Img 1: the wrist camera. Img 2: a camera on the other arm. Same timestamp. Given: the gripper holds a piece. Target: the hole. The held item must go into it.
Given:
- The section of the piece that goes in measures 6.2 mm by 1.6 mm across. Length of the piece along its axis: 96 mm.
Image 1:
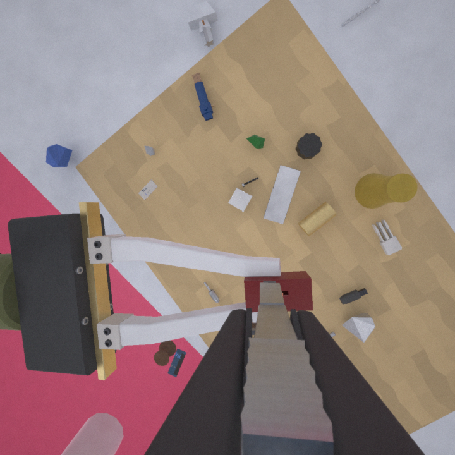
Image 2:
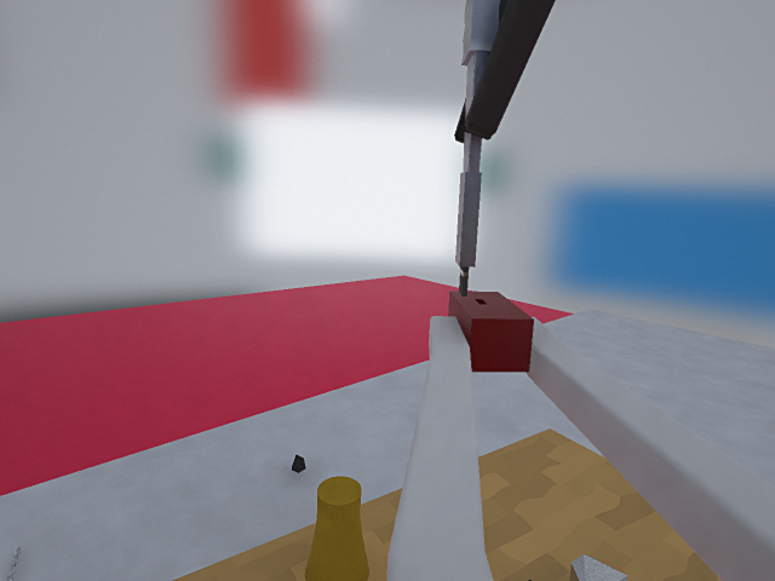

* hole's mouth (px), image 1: (281, 293)
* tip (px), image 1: (269, 282)
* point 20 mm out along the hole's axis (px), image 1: (286, 307)
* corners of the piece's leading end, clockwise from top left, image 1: (263, 280), (275, 280), (275, 283), (263, 283)
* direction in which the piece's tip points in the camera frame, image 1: [0.13, -0.07, 0.99]
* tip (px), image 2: (462, 293)
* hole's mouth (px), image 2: (481, 301)
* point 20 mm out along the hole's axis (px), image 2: (485, 240)
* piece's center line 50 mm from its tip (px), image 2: (474, 122)
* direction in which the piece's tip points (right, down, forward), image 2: [-0.02, 0.97, 0.24]
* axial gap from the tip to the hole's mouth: 4.0 mm
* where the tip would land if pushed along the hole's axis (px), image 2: (462, 306)
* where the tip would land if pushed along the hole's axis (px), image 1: (268, 280)
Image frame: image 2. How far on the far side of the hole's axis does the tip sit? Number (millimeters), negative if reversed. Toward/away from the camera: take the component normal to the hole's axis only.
-8.1
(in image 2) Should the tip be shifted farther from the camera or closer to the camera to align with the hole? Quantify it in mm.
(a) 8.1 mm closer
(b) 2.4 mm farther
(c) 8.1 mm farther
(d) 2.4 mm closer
c
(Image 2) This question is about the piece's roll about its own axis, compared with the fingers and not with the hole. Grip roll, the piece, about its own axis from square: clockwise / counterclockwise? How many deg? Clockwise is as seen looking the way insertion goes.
0 degrees
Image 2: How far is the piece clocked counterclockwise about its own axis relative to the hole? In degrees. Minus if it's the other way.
-3
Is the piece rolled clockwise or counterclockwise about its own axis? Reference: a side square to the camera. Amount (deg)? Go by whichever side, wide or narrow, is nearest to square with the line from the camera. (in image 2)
Unclear from this view: probably between 3 degrees counterclockwise and 31 degrees counterclockwise. A closer look or another angle would help.
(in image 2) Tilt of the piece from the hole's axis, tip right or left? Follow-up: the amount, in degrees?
0 degrees
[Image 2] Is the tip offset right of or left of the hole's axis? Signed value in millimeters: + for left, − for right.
5.9
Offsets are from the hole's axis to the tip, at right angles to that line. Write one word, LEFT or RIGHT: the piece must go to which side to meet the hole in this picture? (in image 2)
RIGHT
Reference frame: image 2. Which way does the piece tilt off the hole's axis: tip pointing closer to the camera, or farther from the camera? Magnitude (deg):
farther, 1 degree
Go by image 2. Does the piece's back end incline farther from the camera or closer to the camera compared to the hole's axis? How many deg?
closer, 1 degree
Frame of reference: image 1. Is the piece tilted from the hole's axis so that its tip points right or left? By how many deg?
right, 1 degree
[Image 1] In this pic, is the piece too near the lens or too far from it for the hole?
Too near
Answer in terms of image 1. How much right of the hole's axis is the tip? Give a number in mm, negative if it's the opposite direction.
-5.0
